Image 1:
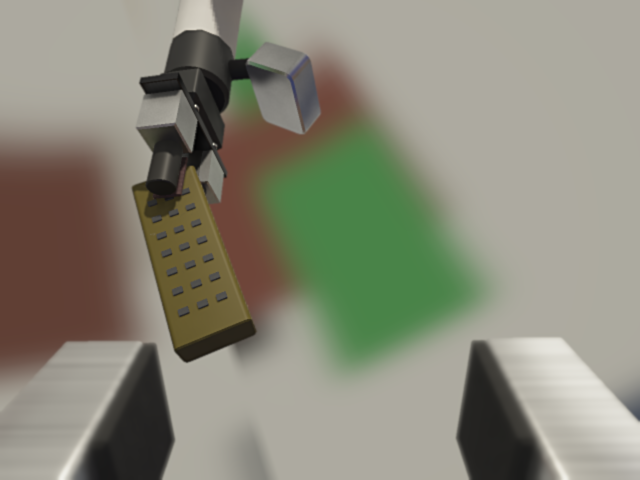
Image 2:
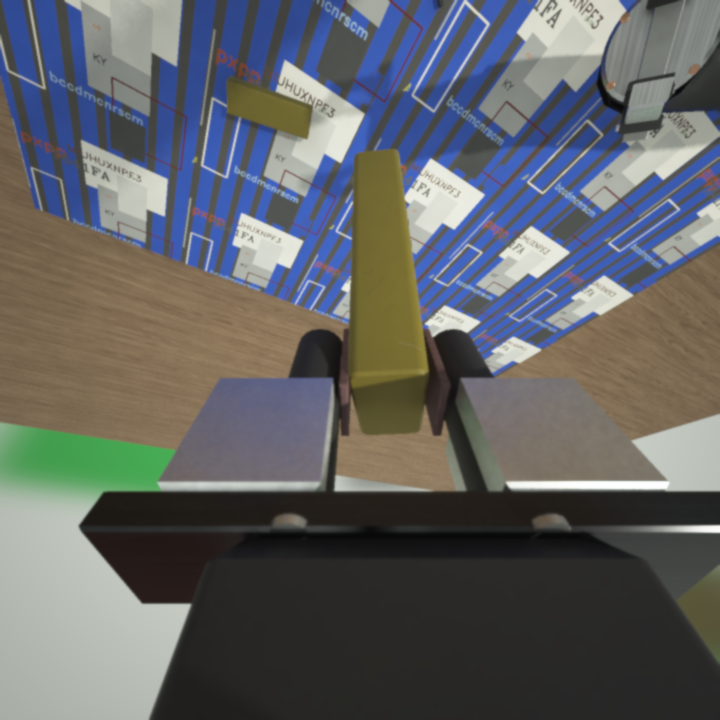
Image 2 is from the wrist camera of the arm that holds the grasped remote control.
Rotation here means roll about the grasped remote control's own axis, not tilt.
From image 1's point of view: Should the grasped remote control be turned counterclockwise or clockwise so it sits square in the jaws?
counterclockwise

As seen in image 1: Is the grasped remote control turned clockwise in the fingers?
yes

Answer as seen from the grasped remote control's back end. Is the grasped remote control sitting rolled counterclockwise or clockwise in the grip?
counterclockwise

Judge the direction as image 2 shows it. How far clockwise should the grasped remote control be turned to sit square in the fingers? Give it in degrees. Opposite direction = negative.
+6

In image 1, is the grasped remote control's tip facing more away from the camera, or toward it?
toward
